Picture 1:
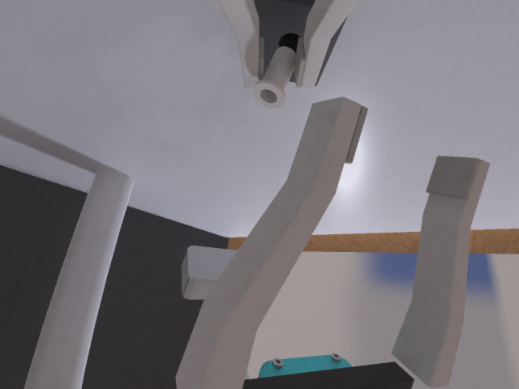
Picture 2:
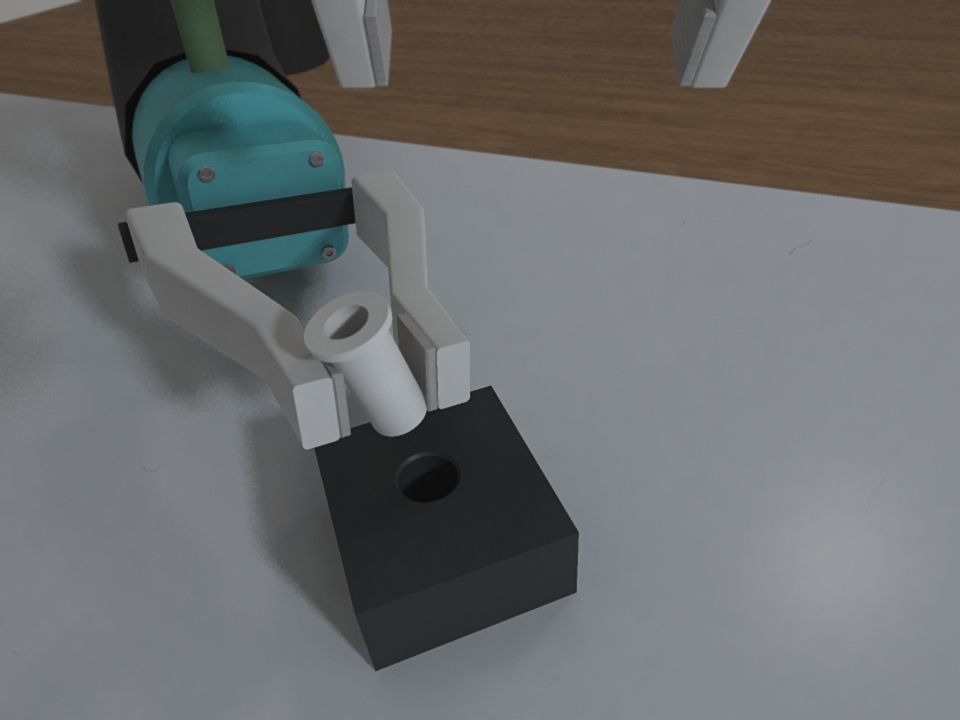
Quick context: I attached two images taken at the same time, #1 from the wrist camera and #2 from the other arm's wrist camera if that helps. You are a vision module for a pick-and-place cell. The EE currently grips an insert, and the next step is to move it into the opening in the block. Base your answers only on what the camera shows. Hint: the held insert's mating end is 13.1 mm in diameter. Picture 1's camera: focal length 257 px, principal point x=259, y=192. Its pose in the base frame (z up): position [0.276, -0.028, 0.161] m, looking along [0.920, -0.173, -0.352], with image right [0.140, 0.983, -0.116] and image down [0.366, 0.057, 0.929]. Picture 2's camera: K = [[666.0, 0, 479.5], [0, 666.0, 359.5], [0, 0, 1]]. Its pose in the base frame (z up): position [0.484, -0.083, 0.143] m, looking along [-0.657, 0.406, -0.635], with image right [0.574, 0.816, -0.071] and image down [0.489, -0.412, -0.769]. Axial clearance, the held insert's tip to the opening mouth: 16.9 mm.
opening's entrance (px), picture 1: x=290, y=44
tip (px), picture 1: x=285, y=57
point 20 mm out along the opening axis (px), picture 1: x=288, y=70
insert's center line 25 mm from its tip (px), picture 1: x=270, y=91
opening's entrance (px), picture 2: x=427, y=476
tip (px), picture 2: x=399, y=412
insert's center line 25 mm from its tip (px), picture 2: x=353, y=335
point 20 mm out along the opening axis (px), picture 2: x=416, y=415
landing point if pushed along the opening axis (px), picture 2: x=410, y=463
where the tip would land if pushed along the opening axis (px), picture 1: x=288, y=35
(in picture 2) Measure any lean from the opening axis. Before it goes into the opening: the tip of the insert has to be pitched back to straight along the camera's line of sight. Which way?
Toward the lens
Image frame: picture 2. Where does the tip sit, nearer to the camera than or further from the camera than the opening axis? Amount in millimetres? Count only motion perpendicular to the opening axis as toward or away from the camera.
further, 5.1 mm
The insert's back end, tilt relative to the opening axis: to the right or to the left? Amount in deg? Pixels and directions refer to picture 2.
left, 13.2°
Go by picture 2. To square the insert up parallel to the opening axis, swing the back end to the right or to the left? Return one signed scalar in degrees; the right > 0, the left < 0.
13.2
